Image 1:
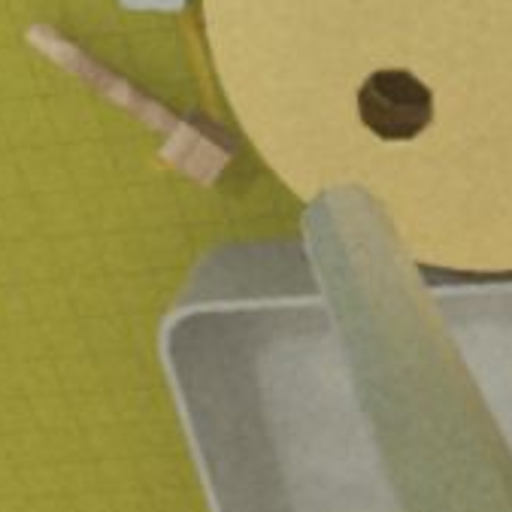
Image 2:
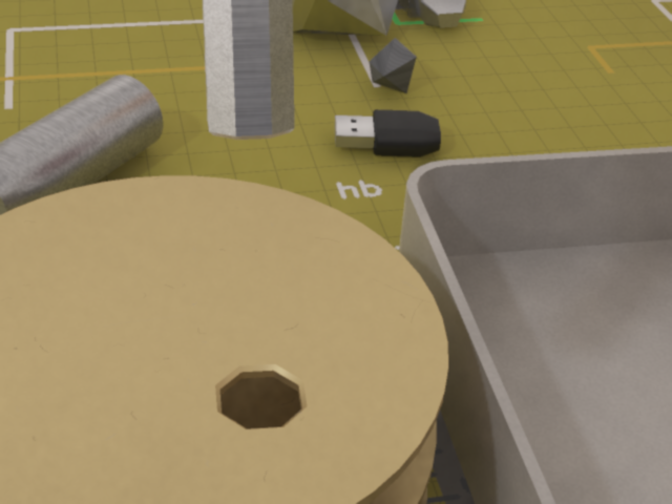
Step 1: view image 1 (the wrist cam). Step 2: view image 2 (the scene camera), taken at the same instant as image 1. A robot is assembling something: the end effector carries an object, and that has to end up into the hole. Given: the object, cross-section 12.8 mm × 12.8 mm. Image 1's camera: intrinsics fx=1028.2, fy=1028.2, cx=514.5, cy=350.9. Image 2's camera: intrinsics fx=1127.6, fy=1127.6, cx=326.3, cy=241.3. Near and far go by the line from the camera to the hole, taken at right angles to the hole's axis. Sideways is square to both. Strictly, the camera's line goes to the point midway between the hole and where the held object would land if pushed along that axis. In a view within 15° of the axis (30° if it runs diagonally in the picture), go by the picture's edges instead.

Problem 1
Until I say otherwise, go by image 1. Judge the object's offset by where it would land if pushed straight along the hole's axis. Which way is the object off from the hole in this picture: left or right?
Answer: left

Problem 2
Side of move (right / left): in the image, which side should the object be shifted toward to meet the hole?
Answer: Right

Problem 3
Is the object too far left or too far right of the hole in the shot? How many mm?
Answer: Left, 2.2 mm

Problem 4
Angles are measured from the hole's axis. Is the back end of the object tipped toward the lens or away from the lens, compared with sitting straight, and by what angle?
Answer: Toward the lens, 8°

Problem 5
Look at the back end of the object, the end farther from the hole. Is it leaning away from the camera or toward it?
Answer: Toward it

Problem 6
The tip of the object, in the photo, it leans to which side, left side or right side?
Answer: left

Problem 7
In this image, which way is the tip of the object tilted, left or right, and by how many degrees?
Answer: Left, 17 degrees

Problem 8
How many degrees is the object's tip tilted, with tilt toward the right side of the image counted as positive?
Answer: -17°

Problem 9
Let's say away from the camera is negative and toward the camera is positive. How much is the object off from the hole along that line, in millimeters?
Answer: +2.0 mm

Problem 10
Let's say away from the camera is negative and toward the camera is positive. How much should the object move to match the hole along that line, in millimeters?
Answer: -2.0 mm

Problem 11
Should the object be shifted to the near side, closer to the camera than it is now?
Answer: No
